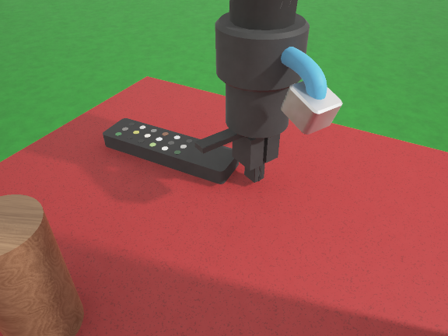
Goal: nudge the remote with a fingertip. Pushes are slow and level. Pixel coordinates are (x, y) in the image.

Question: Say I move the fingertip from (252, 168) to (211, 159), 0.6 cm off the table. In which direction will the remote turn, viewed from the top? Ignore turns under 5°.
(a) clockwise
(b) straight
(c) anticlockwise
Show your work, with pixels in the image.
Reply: In the image, it goes mostly left.
The center of mass is at (168, 148).
The push's line passes through the center of mass.
Pushing left, through the center of mass, slides it with almost no turn.
Answer: b
